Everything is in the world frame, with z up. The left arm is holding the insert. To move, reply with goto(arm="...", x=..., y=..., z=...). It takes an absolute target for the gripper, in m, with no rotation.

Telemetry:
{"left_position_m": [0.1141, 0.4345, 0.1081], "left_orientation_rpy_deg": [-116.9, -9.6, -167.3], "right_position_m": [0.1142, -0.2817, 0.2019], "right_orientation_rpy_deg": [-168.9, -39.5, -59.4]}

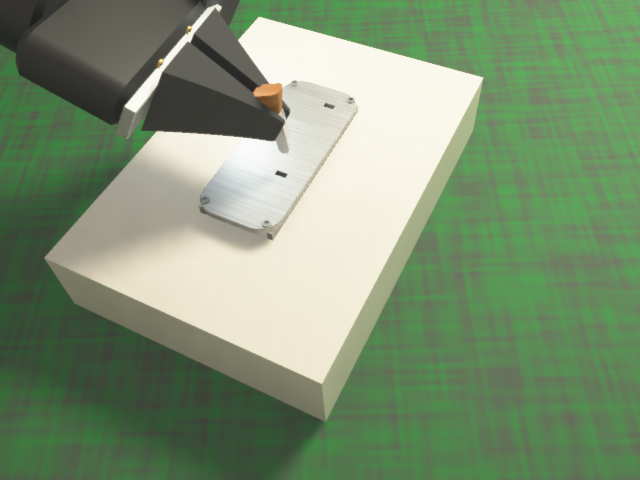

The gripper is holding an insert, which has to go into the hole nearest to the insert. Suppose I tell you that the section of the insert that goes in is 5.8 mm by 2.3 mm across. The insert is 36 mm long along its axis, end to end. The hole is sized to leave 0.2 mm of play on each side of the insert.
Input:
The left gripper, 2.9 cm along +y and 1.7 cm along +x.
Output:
goto(arm="left", x=0.1311, y=0.4635, z=0.1081)
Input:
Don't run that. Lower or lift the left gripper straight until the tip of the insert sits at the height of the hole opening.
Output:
goto(arm="left", x=0.1141, y=0.4345, z=0.0978)
